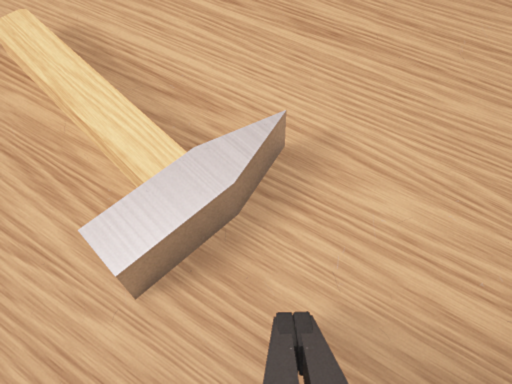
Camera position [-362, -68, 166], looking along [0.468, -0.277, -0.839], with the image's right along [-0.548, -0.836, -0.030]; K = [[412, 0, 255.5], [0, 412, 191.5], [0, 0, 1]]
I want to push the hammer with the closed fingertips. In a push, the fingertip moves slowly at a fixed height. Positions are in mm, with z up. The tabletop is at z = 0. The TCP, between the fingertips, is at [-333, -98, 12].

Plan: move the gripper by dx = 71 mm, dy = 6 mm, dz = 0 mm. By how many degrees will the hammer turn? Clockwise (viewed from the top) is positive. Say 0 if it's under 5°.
0

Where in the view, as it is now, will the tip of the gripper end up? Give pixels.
[186, 199]

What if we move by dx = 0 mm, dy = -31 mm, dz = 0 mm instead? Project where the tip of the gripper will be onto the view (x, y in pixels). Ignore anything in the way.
[358, 279]

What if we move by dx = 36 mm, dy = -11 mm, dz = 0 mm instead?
[262, 237]
